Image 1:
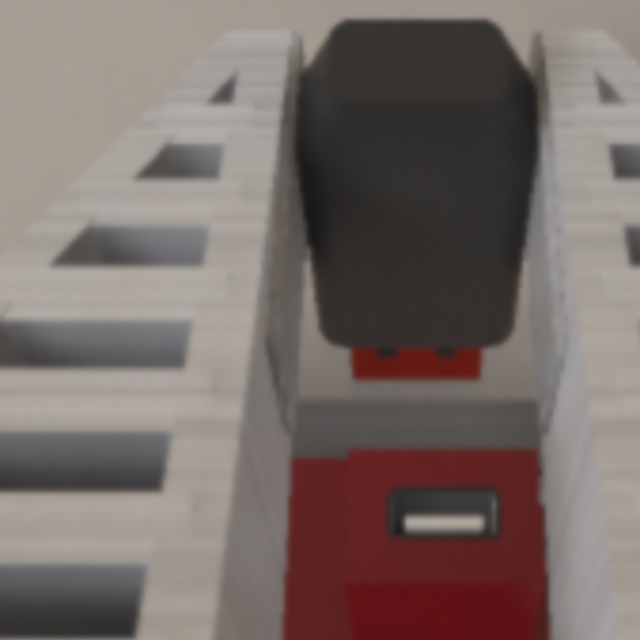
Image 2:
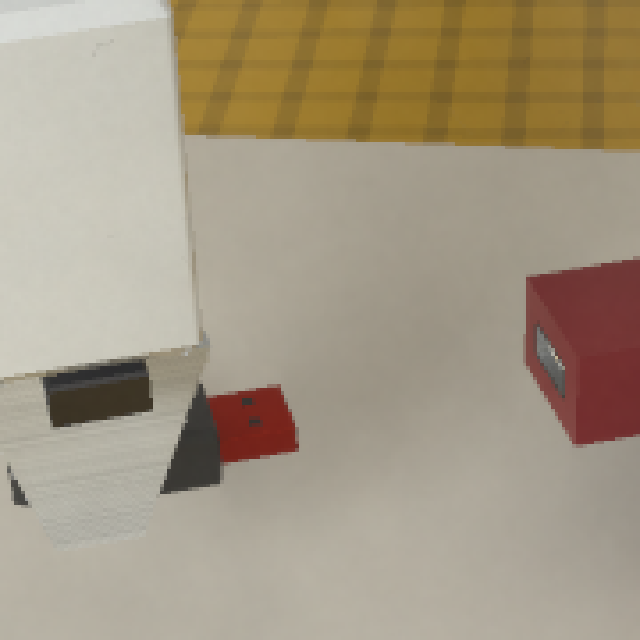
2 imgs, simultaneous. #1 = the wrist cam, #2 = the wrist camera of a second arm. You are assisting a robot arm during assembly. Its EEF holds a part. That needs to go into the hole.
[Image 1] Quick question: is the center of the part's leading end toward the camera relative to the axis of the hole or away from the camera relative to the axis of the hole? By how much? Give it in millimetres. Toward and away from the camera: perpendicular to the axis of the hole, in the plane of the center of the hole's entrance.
toward, 0.4 mm
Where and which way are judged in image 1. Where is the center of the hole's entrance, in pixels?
(443, 513)
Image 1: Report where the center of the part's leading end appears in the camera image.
(416, 359)
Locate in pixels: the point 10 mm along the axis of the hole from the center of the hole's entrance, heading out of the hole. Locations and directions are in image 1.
(445, 483)
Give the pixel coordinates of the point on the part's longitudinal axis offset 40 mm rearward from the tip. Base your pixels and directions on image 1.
(416, 91)
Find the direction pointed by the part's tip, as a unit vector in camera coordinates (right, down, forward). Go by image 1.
[0.00, 0.62, 0.79]
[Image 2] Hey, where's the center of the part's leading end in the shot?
(288, 417)
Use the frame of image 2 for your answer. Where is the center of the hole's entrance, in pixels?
(550, 360)
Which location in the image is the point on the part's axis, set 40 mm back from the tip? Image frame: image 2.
(29, 462)
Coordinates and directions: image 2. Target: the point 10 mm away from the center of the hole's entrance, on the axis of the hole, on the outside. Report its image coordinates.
(487, 371)
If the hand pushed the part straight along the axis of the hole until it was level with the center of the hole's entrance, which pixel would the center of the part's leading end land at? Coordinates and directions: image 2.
(557, 370)
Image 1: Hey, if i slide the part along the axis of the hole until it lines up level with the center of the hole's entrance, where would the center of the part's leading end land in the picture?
(416, 515)
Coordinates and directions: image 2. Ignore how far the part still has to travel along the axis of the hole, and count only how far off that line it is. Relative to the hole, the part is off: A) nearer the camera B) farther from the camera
A
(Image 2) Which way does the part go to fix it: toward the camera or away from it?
Away from the camera, 2.9 mm.
